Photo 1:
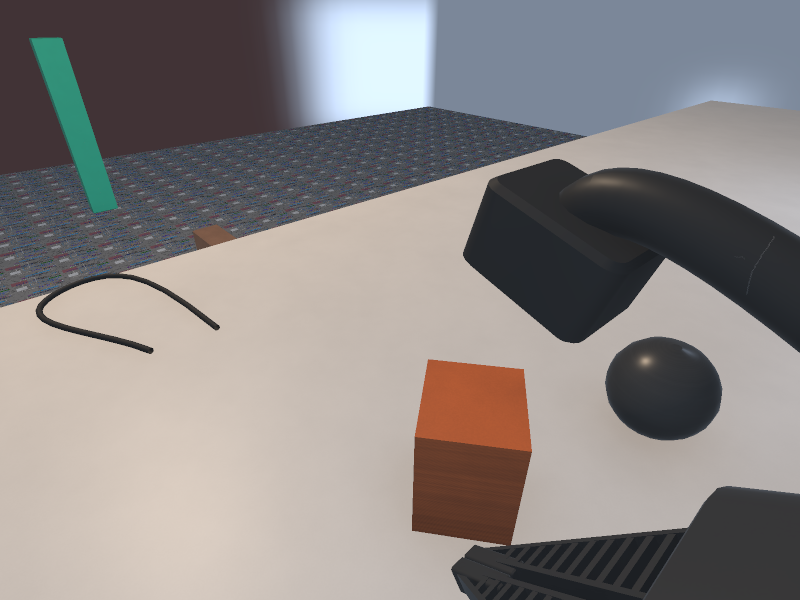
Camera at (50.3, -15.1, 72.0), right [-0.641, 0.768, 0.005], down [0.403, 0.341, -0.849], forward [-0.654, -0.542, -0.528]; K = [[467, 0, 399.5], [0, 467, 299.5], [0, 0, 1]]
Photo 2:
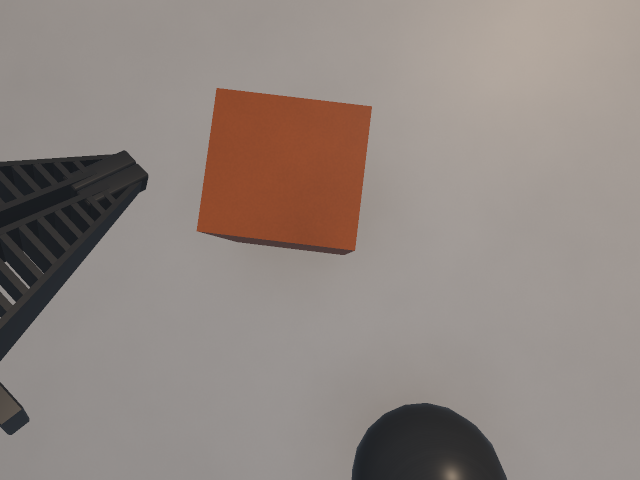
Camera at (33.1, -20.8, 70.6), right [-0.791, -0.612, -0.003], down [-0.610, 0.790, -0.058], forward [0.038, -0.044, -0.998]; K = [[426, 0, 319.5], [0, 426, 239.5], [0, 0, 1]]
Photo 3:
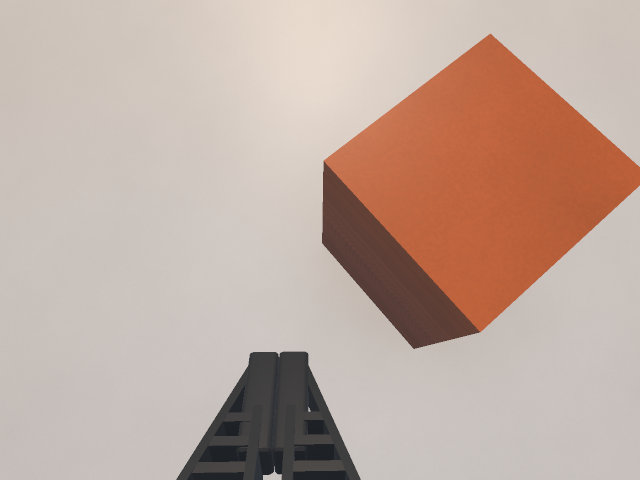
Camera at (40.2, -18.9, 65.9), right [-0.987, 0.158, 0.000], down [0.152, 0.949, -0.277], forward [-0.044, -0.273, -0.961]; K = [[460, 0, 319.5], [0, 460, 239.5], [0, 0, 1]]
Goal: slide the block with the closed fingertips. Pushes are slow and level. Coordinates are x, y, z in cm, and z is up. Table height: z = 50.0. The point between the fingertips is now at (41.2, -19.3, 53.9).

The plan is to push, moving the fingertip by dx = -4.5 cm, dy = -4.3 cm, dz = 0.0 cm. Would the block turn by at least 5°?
Yes.

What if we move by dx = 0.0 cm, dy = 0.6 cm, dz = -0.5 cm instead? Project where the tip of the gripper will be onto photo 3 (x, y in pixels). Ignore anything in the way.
(286, 387)

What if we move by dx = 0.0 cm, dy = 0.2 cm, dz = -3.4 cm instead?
(289, 371)

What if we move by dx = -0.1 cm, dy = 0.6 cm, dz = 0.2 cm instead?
(286, 390)

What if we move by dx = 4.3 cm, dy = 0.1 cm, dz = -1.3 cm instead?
(127, 394)

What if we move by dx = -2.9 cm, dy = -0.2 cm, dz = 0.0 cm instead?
(392, 337)

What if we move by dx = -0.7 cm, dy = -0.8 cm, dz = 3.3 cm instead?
(296, 312)
